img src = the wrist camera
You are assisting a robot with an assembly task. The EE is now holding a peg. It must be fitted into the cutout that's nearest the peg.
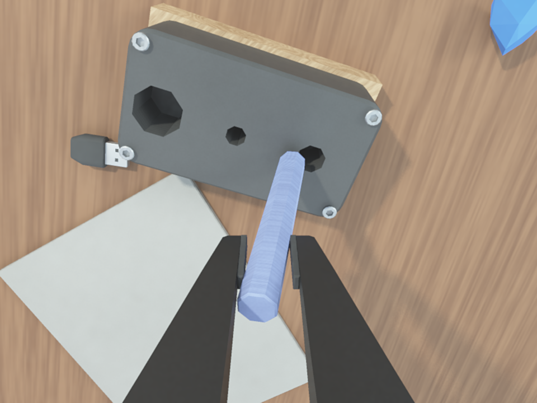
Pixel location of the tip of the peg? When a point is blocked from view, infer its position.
(292, 162)

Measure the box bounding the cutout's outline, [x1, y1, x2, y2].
[296, 145, 324, 171]

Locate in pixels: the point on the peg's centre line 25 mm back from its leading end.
(285, 192)

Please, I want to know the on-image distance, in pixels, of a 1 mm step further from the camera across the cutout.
2.1

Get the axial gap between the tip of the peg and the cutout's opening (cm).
0.4

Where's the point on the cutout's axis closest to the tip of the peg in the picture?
(311, 163)

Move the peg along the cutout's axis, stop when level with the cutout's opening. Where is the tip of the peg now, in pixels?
(292, 158)

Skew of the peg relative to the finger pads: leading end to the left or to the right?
right

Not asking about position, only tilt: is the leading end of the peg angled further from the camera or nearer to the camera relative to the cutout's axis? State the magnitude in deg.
2.4 degrees nearer

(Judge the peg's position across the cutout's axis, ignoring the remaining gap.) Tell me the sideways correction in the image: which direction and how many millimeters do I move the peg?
Right, 8 mm

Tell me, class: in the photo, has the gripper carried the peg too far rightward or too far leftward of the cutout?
It has carried it too far leftward.

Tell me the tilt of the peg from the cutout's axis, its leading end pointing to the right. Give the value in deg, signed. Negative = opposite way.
7.0

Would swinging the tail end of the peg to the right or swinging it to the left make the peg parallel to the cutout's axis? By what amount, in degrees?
7.0 degrees right

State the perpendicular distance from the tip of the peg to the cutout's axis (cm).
0.8
